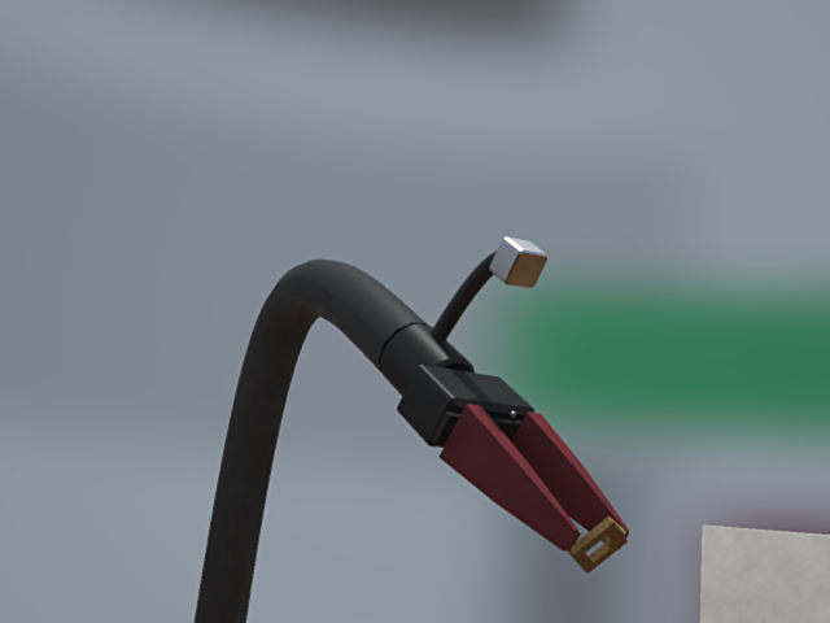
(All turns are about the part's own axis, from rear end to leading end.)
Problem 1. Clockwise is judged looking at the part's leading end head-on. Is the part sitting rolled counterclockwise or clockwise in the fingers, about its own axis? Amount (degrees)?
29° clockwise
